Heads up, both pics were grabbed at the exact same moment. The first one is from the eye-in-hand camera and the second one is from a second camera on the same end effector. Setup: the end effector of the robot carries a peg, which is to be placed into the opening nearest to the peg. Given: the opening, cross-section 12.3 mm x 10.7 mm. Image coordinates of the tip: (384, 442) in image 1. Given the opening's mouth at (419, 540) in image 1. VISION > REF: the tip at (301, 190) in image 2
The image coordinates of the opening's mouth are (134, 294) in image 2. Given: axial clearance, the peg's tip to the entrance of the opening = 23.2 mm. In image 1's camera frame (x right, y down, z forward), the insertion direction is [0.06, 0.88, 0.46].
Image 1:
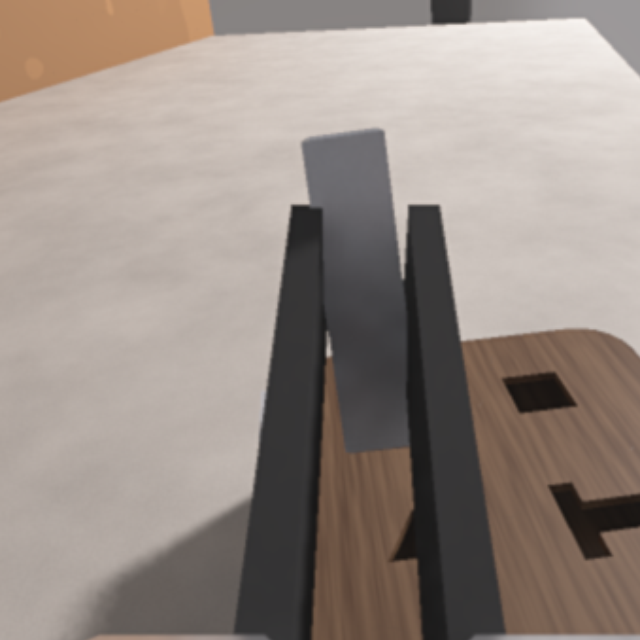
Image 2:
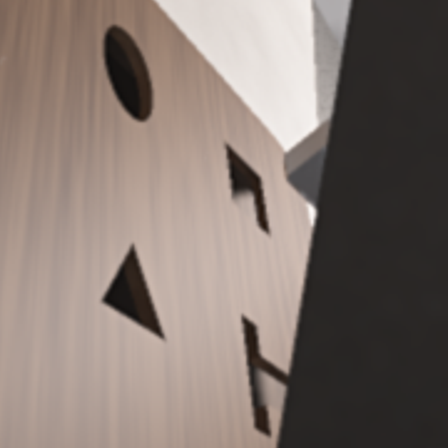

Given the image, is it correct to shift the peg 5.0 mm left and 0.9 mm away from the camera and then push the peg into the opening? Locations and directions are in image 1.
Not yet. That move goes the wrong way. Tilt the peg's rear end 4° right and 17° toward the camera, pivoting on its tip. Roll it 7° counterclockwise, as seen from its rear end. Shift the peg 5.0 mm right and 0.9 mm away from the camera. Then slide it straight in.
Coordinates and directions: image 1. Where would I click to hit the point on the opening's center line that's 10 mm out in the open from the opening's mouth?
(418, 498)
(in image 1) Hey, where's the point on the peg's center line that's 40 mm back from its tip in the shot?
(350, 183)
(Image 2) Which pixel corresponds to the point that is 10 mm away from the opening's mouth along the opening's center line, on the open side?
(214, 258)
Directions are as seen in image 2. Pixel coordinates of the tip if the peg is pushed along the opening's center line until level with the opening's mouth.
(107, 277)
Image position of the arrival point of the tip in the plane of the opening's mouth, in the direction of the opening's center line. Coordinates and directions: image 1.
(390, 545)
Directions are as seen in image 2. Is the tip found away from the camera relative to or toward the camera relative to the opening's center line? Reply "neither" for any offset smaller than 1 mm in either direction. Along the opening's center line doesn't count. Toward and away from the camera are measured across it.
toward
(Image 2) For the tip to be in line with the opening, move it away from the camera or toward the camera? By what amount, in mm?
away, 4.1 mm
